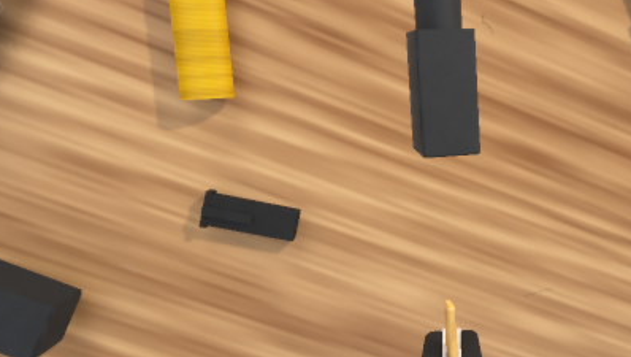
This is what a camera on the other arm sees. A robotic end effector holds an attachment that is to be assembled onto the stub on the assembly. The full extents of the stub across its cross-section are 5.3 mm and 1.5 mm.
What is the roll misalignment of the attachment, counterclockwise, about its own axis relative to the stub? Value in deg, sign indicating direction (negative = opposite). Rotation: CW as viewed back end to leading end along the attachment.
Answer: 1.6
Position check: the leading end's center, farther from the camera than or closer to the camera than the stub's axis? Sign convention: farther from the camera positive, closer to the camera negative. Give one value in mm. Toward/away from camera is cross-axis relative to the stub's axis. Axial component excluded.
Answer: -7.6
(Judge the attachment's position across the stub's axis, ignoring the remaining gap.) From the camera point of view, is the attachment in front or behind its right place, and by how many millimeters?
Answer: In front, 7.6 mm
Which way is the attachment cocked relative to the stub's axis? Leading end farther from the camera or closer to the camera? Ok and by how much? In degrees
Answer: 1.2 degrees farther
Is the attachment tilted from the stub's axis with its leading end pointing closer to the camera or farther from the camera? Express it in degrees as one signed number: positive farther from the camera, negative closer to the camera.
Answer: 1.2
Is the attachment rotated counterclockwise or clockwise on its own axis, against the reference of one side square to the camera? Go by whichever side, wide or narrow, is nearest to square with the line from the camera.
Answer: counterclockwise
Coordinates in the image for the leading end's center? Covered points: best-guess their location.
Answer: [445, 151]
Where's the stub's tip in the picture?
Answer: [449, 303]
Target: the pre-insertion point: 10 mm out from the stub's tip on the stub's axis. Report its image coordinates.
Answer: [446, 251]
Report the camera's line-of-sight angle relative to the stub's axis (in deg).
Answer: 72.1
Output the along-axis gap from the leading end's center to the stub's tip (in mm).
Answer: 29.2
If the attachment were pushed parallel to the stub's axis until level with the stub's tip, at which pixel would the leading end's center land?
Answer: [453, 316]
